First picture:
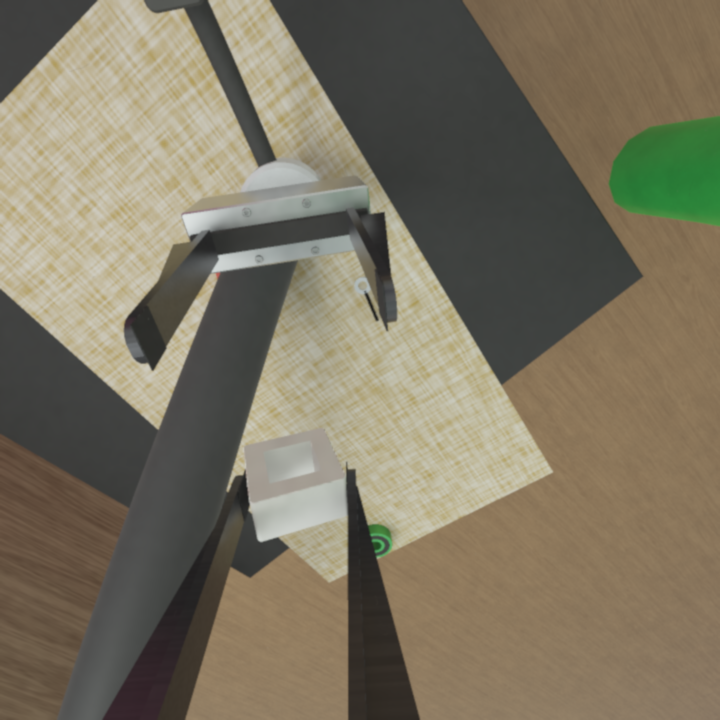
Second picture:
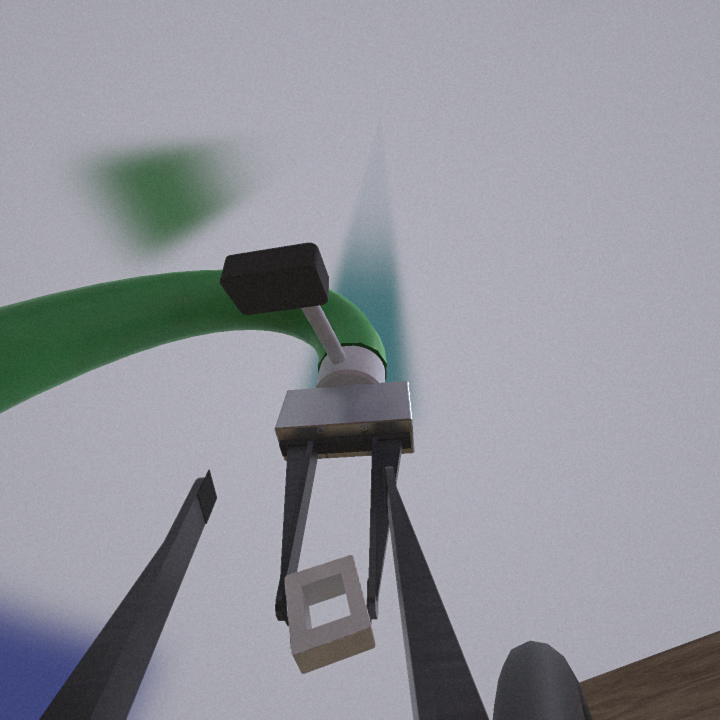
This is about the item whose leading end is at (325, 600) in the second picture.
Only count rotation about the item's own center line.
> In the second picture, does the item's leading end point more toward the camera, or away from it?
Toward

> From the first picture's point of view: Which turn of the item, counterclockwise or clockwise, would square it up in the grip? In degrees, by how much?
17.2 deg clockwise

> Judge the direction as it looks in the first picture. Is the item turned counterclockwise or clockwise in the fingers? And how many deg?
17.2 deg counterclockwise

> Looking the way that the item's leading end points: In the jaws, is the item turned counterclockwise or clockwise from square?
Clockwise
